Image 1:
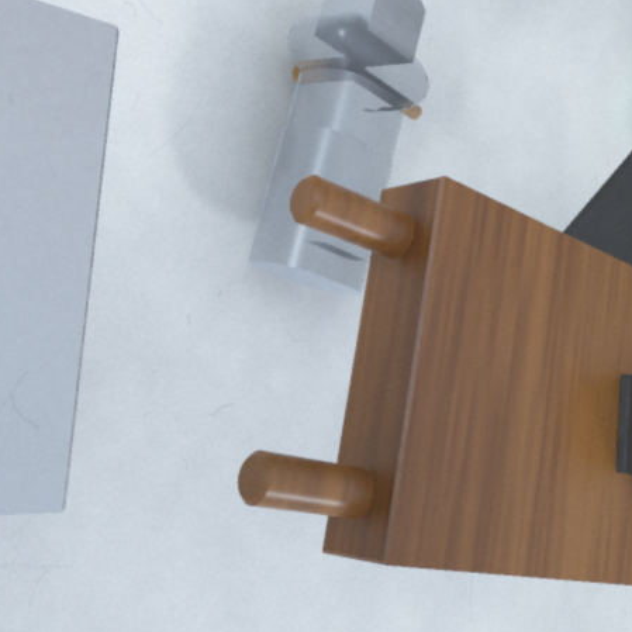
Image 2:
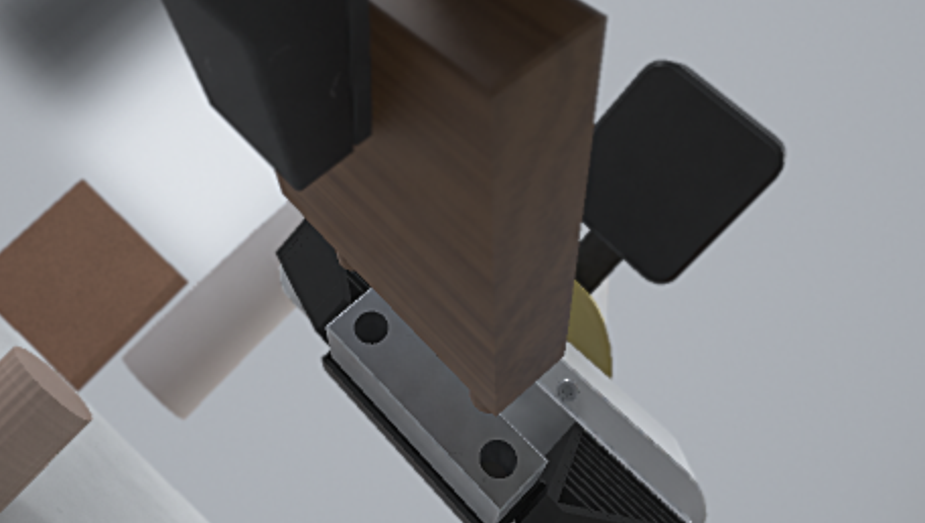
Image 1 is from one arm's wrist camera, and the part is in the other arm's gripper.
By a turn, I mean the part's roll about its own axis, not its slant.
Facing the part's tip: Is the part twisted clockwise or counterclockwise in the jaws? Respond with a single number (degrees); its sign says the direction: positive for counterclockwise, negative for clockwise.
3.4

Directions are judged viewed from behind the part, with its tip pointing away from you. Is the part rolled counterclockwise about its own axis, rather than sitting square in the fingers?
No

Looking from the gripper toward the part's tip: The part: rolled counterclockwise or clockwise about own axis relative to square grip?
Clockwise

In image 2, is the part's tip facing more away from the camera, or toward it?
Away

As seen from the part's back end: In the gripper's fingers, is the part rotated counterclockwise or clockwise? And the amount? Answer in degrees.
Clockwise, 3.4 degrees
